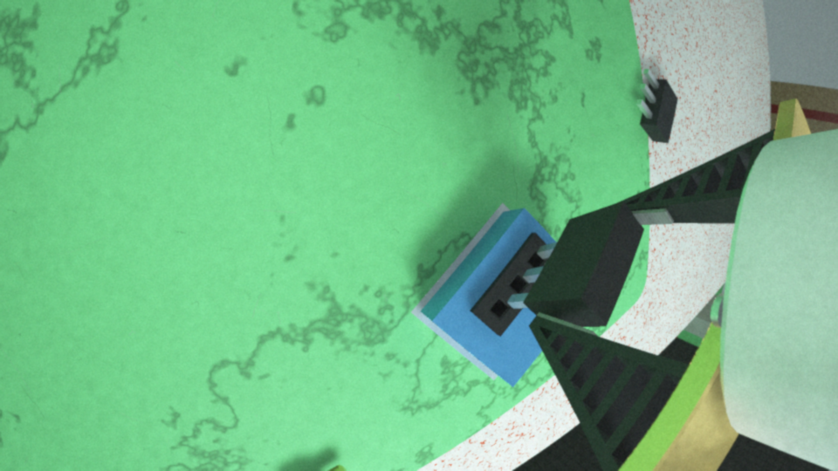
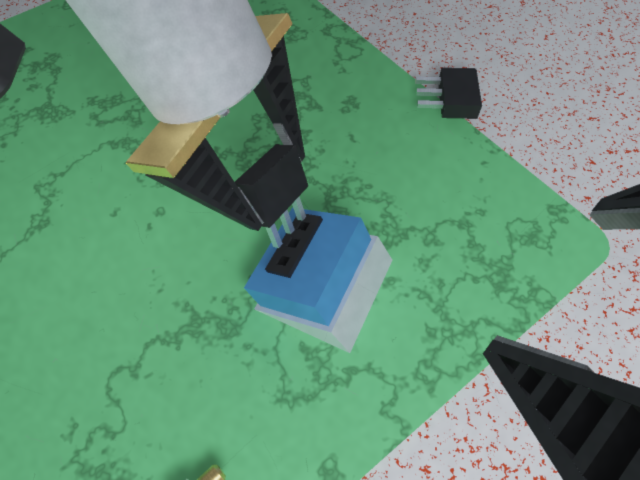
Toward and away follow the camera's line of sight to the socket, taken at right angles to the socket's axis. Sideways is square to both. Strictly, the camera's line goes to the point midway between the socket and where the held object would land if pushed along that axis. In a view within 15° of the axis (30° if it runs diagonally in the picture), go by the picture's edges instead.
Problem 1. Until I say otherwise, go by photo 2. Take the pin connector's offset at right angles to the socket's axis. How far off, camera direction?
3.2 mm too far from the camera.

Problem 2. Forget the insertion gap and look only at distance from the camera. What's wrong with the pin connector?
Too far from the camera.

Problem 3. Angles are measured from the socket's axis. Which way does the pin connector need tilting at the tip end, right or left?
Right

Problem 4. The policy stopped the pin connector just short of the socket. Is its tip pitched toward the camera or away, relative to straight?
Its tip is pitched toward the camera.

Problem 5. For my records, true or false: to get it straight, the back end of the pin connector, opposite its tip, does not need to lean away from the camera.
True

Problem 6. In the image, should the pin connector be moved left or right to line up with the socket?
Left

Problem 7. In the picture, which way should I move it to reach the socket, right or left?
left
